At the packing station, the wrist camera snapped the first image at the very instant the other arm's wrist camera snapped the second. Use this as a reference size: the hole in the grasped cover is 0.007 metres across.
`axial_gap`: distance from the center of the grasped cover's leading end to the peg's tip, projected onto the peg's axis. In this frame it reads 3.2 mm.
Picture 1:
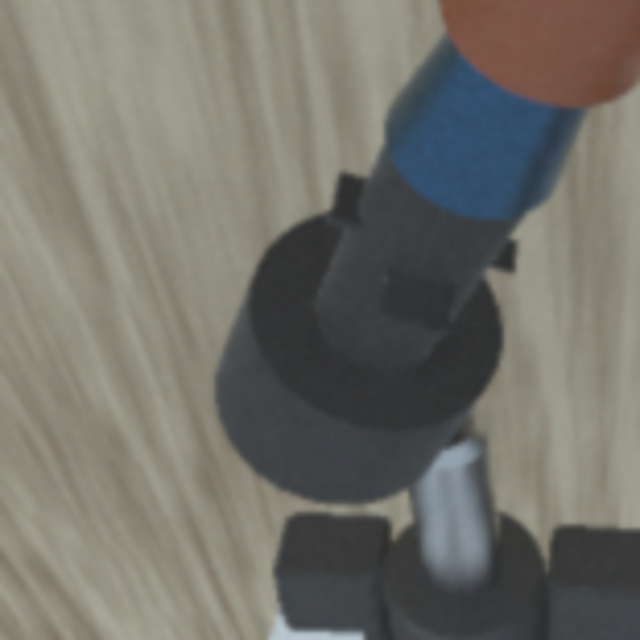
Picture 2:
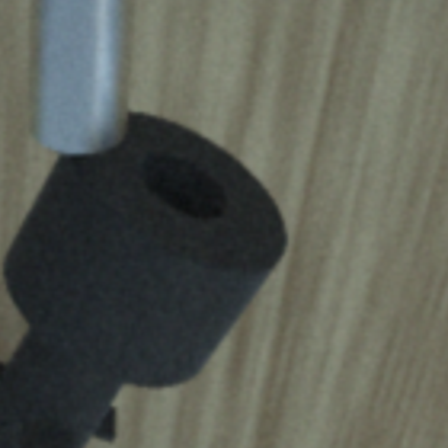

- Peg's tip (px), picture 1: (443, 423)
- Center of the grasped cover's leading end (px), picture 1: (332, 399)
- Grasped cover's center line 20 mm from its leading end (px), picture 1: (414, 250)
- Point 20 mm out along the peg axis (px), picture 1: (419, 249)
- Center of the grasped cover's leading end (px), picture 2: (183, 184)
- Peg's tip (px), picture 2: (76, 137)
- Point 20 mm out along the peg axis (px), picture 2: (65, 347)
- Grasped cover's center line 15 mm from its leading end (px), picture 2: (91, 331)
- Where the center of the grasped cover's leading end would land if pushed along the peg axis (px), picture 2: (187, 148)
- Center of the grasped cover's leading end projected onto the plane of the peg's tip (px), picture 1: (338, 424)
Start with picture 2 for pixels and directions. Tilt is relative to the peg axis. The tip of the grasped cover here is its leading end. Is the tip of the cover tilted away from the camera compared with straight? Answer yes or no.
yes
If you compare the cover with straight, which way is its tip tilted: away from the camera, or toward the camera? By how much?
Away from the camera, 4 degrees
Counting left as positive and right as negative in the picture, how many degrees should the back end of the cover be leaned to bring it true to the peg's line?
-22°
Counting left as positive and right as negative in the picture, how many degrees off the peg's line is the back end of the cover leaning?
22°
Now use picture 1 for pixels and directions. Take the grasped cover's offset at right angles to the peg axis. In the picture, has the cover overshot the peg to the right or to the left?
It has overshot to the left.
